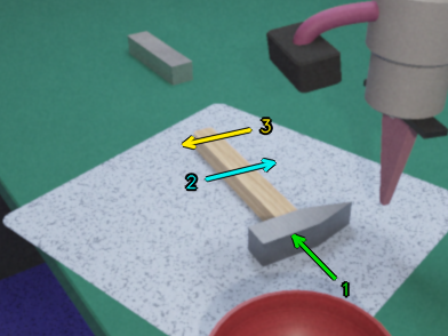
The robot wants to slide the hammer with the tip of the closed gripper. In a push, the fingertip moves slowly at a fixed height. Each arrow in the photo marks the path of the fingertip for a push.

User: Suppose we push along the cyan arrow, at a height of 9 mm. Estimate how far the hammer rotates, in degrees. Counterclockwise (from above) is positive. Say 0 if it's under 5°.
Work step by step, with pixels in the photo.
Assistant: The push goes from (207, 179) to (273, 162).
In the photo, it goes mostly right.
The center of mass is at (288, 225).
The push's line passes above the center of mass.
Pushing right, above the center of mass, turns it clockwise.
Answer: -27
